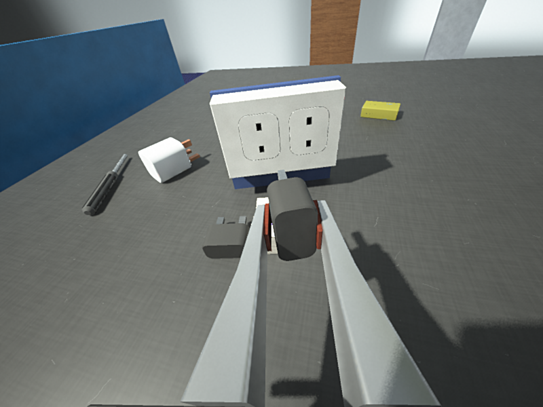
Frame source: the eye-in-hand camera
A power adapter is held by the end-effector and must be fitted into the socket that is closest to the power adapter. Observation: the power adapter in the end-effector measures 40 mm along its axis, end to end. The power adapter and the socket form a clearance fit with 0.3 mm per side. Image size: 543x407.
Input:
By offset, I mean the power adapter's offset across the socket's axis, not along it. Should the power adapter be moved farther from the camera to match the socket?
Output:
Yes
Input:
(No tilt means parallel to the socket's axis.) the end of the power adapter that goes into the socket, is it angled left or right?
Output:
left
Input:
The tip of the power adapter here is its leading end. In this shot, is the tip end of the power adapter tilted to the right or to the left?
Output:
It's tilted to the left.
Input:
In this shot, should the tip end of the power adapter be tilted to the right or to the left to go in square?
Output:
It should be tilted to the right.
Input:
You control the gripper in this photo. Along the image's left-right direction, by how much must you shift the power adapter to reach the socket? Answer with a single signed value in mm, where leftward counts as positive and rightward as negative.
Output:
+11 mm
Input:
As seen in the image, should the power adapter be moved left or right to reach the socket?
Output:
Left
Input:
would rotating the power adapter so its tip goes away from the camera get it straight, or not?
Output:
no
